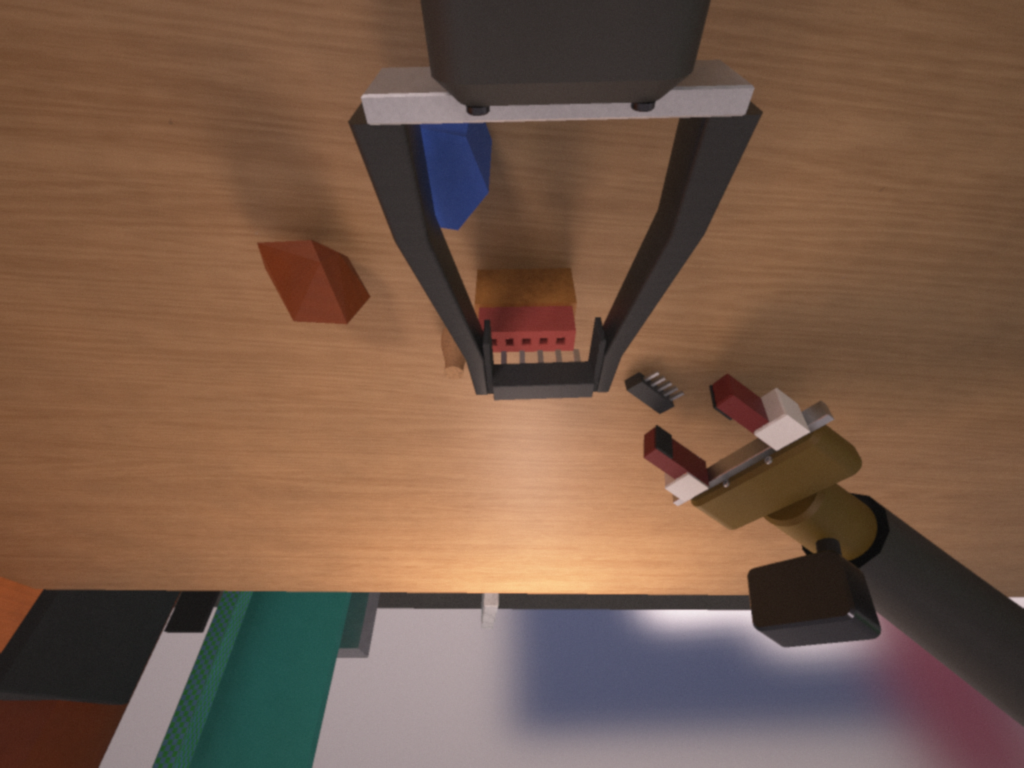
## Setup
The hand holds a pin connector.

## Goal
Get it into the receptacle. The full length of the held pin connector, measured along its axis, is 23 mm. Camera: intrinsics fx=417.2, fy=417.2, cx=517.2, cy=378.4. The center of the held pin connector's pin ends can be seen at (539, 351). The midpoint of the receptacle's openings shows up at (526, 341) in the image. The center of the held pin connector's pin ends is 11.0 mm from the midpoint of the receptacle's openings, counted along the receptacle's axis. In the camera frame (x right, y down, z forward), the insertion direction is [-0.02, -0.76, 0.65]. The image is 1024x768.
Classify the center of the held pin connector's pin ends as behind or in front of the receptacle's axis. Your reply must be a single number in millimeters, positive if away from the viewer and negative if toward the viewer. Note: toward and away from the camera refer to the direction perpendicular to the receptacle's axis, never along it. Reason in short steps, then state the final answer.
Leading end at (539, 351), receptacle at (526, 341)
Gap along the axis ≈ 11.0 mm
Pushed straight in, it lands at (538, 334)
Its miss has a component of 6.3 px toward the viewer
Scale that way ≈ 1.55 px/mm
Offset = 6.3 / 1.55 = 4.1 mm
Answer: -4.1

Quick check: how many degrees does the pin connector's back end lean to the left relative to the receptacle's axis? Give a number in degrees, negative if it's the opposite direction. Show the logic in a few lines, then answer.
Leading end at (539, 351)
20 mm back along its center line: (542, 386)
If it were straight, that would be at (542, 386)
The difference has a component of 0.5 px to the right
At about 2.42 px/mm, that's 0.5 / 2.42 = 0.2 mm
Its back end leans asin(0.2 / 20) = 1° that way, so its leading end points to the left
Answer: -1
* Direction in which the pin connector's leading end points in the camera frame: [-0.03, -0.76, 0.65]
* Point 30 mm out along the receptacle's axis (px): (528, 391)
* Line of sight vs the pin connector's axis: 46°
